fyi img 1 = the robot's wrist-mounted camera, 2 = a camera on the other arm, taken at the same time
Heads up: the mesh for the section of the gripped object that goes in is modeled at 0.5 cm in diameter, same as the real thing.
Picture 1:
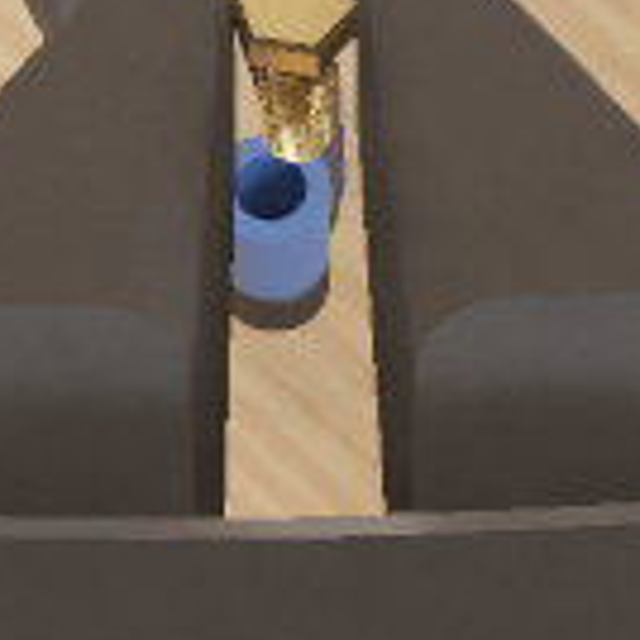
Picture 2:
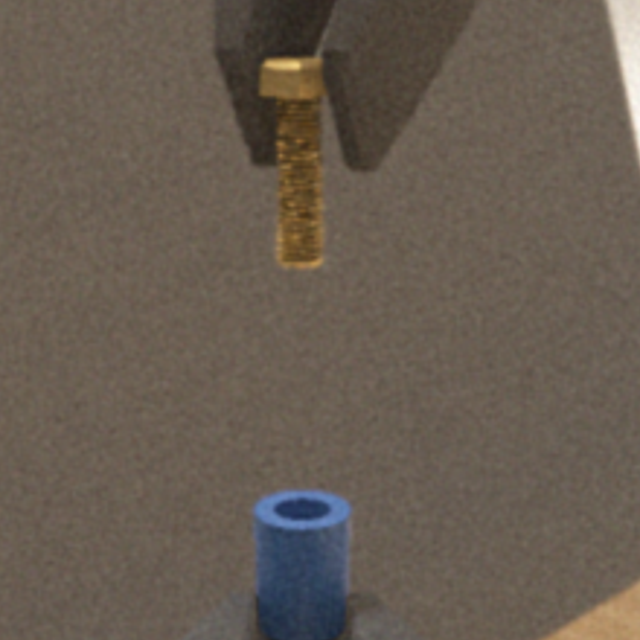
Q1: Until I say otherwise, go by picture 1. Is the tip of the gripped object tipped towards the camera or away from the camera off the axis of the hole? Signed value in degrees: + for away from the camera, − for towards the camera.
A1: 0
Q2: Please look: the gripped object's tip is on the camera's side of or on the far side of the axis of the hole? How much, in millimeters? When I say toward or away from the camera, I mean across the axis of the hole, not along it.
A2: Camera's side, 7 mm
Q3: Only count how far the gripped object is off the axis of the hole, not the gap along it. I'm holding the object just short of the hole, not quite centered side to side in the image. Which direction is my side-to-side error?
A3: Rightward.
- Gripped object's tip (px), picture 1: (297, 132)
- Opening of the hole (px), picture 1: (270, 187)
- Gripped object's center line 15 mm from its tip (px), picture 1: (295, 37)
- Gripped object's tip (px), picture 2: (300, 262)
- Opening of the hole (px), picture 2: (302, 509)
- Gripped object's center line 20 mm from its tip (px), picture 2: (299, 71)
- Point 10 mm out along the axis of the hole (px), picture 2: (302, 419)
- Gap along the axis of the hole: 25 mm
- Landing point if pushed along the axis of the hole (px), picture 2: (300, 484)
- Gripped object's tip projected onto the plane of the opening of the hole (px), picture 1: (299, 259)
